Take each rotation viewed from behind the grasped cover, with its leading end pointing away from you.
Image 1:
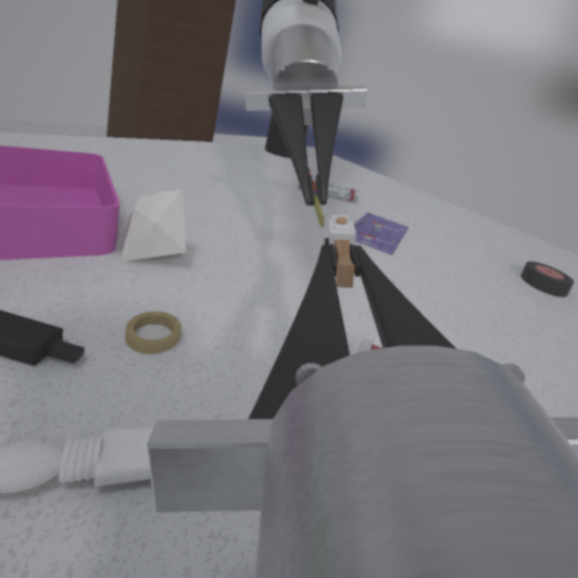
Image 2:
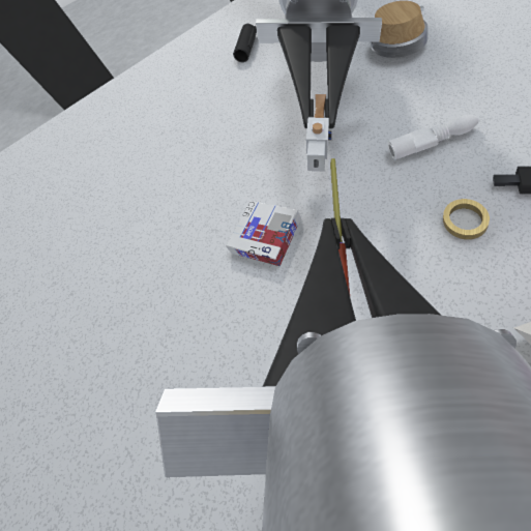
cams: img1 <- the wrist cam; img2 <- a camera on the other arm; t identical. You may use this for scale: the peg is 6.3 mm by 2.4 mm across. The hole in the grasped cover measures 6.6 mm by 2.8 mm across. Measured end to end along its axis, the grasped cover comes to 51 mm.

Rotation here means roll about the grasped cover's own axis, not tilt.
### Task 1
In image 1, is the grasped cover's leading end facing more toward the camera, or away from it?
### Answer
away
